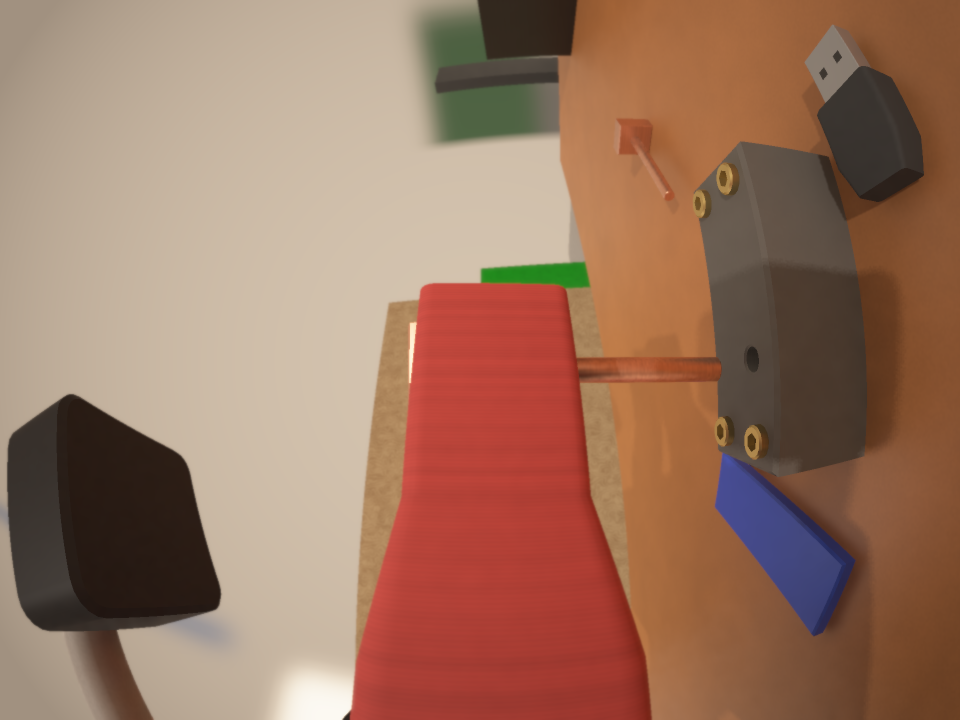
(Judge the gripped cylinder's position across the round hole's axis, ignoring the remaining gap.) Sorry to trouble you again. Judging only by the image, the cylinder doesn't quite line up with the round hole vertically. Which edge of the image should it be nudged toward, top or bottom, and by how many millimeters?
Top, 1.3 mm

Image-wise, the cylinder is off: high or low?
Low

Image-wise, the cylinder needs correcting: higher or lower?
Higher

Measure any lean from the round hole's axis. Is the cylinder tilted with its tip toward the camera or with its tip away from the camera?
It's tilted 2° with its tip toward the camera.

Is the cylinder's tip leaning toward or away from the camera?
It's leaning toward the camera.

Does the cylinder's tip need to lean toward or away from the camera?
It needs to lean away from the camera.

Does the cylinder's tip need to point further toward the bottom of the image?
No

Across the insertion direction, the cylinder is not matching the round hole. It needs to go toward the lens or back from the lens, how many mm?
Toward the lens, 2.7 mm.
